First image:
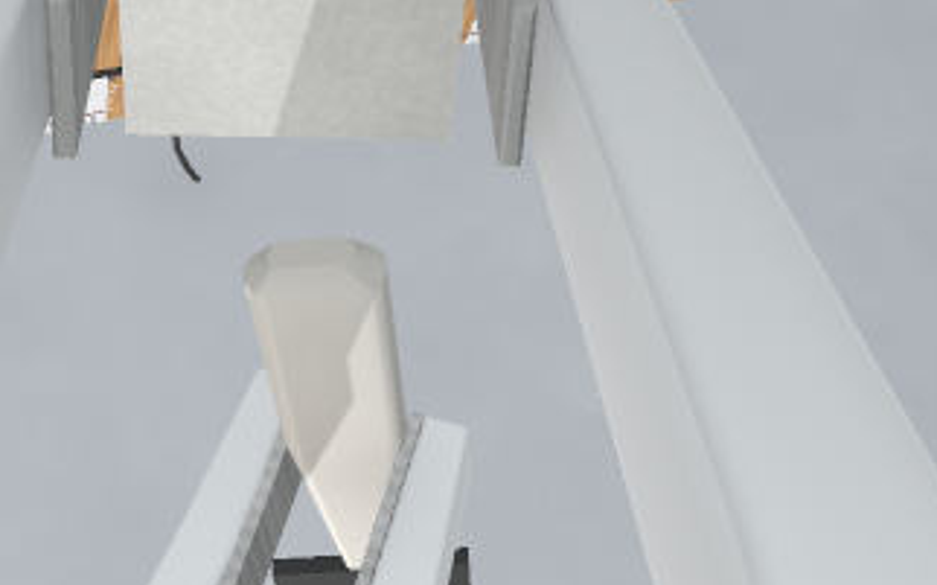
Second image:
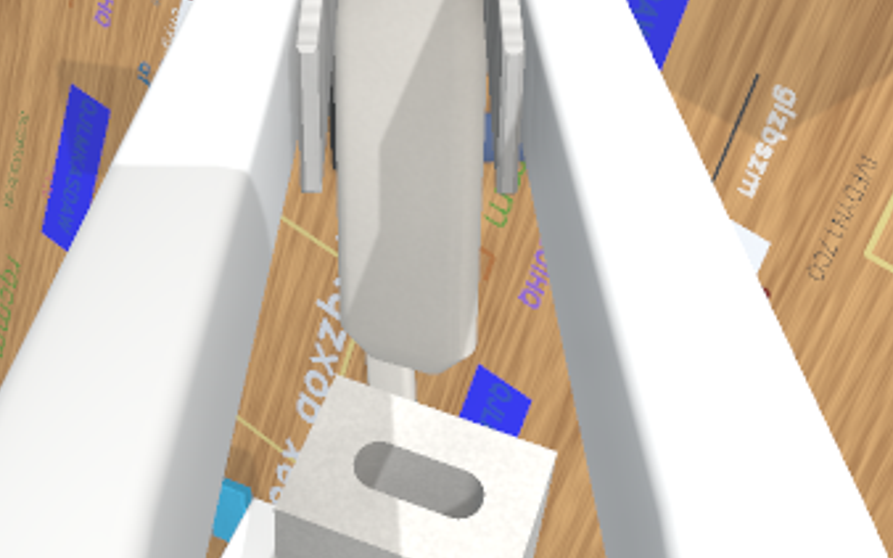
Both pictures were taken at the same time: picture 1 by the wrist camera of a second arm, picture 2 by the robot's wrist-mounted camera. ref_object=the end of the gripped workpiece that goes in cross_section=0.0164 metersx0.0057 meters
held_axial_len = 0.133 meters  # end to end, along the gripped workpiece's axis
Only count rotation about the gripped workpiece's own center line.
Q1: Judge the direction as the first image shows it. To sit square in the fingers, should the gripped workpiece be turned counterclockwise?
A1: No
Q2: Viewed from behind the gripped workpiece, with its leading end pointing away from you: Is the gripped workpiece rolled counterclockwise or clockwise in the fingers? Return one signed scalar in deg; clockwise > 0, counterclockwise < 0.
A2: 21
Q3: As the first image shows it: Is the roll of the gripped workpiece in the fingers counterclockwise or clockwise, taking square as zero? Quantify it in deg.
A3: Counterclockwise, 21°
